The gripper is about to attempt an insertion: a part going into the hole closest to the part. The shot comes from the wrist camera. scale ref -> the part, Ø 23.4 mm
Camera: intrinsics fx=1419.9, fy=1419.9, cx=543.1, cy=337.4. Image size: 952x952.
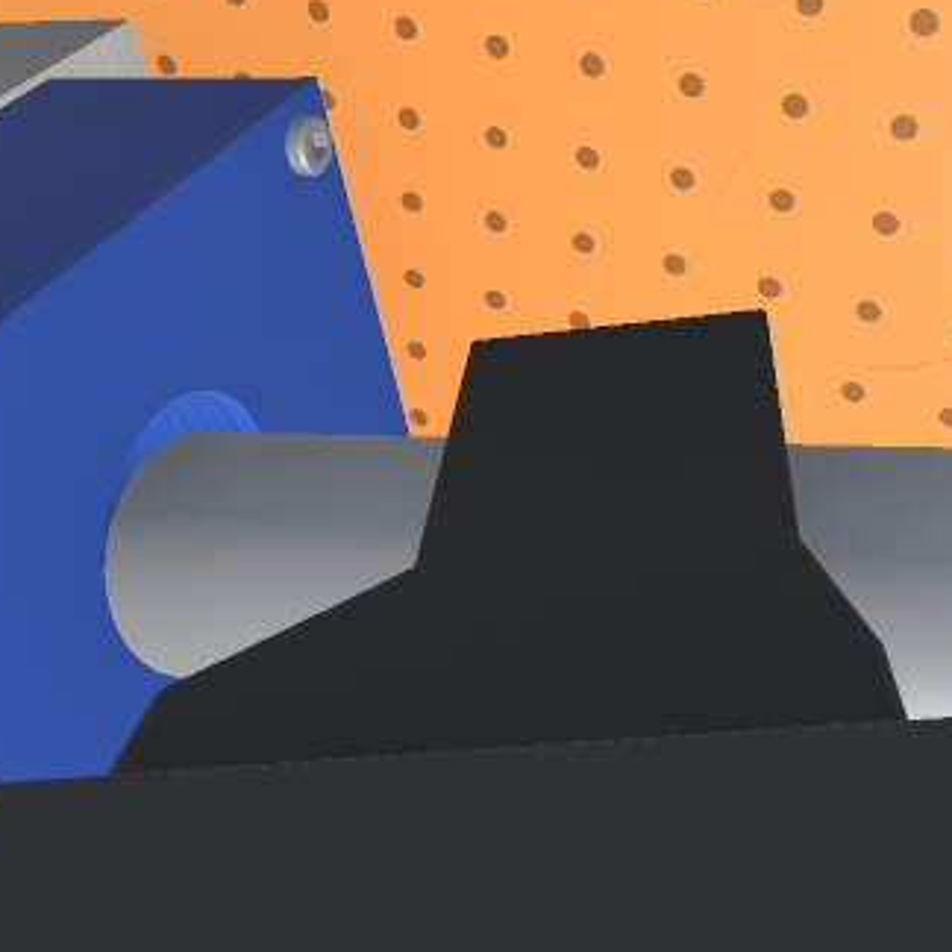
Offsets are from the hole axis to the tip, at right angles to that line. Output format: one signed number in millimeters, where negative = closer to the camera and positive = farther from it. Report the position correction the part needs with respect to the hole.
2.1

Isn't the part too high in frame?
No

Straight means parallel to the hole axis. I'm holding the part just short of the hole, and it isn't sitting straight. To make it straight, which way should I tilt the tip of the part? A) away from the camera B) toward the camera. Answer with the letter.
B

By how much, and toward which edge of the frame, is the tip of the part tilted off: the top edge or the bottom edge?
4° toward the bottom edge

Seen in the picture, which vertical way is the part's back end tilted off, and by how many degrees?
Up, 4°

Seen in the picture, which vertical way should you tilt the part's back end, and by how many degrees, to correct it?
Down, 4°
